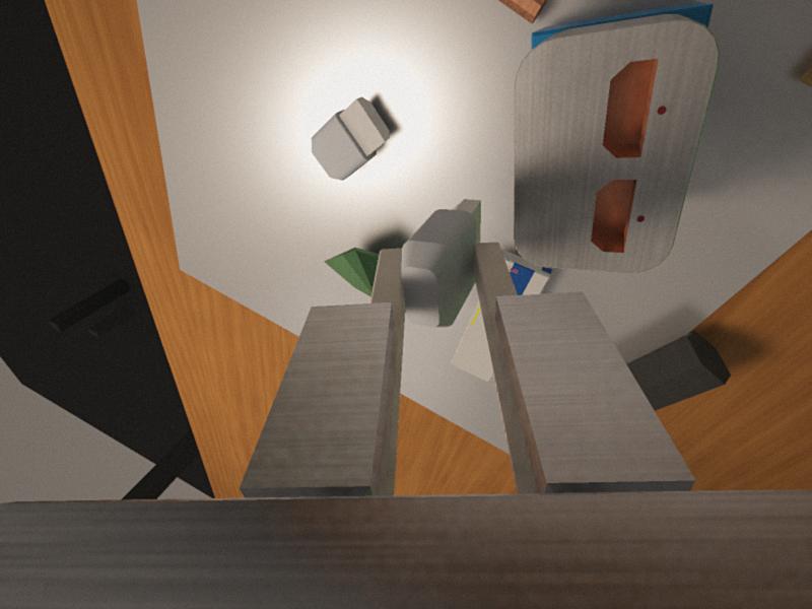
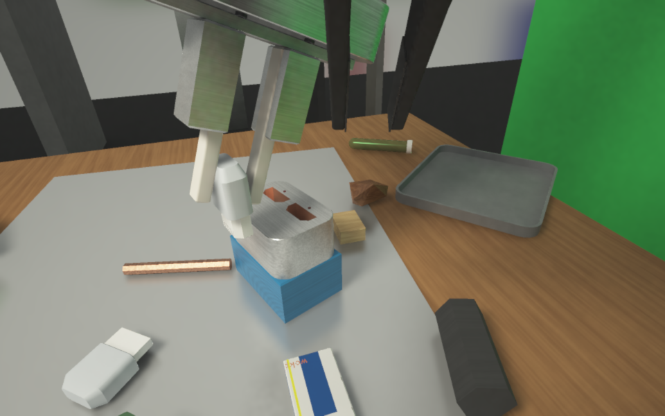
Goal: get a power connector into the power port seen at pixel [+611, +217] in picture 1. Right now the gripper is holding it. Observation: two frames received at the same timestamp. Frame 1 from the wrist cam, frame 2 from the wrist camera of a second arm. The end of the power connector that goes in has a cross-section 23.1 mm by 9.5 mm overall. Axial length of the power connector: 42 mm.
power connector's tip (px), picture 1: (467,231)
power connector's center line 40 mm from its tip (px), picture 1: (423,294)
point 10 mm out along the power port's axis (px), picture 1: (610,231)
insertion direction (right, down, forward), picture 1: [0.40, -0.57, 0.72]
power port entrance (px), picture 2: (299,212)
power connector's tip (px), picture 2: (237,228)
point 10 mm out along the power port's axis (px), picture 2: (298,198)
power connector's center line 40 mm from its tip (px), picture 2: (223,163)
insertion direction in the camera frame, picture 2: [0.02, 0.85, 0.52]
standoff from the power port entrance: 8.3 mm
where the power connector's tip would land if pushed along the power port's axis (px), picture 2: (239,240)
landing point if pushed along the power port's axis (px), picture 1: (473,221)
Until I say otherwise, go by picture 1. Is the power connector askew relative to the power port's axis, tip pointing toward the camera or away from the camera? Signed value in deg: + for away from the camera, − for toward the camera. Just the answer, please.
0
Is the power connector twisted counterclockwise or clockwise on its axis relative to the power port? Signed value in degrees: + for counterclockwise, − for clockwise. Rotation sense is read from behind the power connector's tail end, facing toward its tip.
-3
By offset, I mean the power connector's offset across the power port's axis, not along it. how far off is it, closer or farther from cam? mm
farther, 15.1 mm
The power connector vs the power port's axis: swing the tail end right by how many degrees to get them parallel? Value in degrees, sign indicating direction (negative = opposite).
+1
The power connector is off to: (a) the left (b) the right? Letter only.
a
